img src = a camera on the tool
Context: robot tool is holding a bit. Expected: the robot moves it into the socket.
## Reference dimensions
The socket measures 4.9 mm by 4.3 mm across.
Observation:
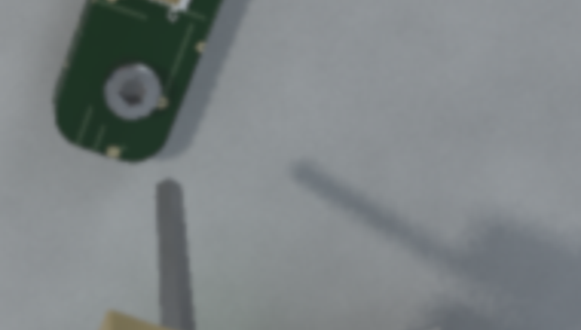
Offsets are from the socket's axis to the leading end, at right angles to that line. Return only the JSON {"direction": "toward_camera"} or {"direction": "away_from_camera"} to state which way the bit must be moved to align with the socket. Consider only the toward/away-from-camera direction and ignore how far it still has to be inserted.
{"direction": "toward_camera"}
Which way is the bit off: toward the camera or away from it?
Away from the camera, 7 mm.
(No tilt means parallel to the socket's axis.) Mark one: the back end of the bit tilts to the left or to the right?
left
